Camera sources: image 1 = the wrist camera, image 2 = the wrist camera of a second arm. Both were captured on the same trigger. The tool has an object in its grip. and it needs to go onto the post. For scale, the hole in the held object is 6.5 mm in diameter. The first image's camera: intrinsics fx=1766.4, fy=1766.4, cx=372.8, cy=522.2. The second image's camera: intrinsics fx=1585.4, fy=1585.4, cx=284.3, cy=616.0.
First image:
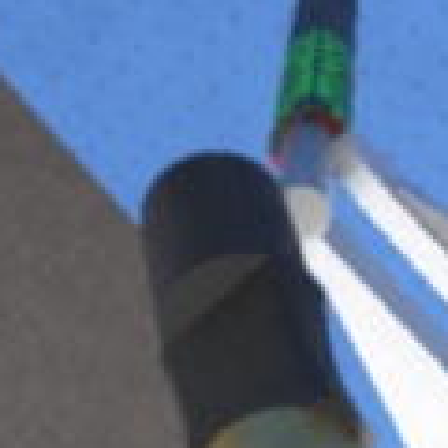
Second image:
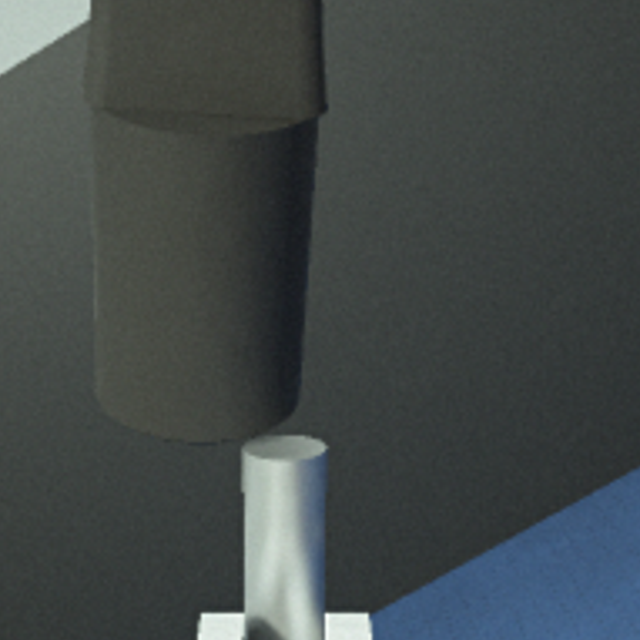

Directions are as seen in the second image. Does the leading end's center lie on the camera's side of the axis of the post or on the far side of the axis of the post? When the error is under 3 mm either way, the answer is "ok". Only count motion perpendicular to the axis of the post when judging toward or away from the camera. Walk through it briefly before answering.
The second image: leading end at (198, 392), post at (284, 447)
The first image: leading end at (214, 219), post at (301, 214)
Let g be the gap along the axis, d the offset away from the second image's camera, and s the offset to the right in the second image
s ≈ -6.4 mm
In the second image it looks 4.1 mm out along the axis: 0.95 g + 0.31 d + 0.01 s = 4.1
In the first image it looks -8.9 mm across the axis (right is positive): -0.77 d + 0.64 s = -8.9
Solving: g = 2.3 mm, d = 6.2 mm
=> far side

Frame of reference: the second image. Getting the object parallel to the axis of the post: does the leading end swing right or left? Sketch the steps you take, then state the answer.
Leading end at (198, 392)
20 mm back along its center line: (204, 137)
If it were straight, that would be at (192, 121)
The difference has a component of 13.7 px right
At about 14.28 px/mm, that's 13.7 / 14.28 = 1.0 mm
Its tail end leans asin(1.0 / 20) = 3° that way, so its leading end points left
=> right

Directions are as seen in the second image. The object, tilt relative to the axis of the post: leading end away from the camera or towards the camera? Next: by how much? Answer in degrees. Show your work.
If it were straight, the object would be seen about 74° from end-on
It's seen about 61° from end-on
Its tail end leans 74 - 61 = 13° towards the camera, so its leading end points away from the camera
=> away, 13°
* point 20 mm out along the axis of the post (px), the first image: (293, 281)
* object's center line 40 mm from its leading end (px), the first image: (267, 424)
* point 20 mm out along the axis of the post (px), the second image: (284, 168)
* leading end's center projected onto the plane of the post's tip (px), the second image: (199, 422)
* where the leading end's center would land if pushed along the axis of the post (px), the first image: (216, 211)

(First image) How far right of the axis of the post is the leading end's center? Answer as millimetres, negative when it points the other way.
-8.8

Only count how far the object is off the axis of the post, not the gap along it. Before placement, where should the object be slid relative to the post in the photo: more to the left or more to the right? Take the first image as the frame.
It should be slid more to the right.
